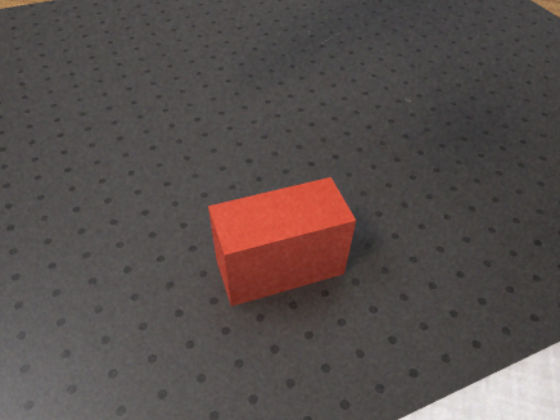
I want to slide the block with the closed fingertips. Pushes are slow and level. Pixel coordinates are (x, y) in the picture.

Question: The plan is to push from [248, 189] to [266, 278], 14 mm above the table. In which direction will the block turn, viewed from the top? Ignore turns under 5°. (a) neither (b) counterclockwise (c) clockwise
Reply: b

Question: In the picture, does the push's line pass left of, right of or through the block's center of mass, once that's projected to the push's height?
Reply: Left of it
